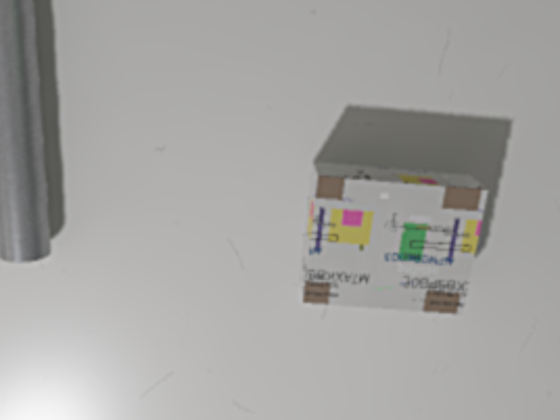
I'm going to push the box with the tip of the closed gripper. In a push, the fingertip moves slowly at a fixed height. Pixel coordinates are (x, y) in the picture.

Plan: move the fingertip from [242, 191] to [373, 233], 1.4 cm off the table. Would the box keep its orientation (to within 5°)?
Yes
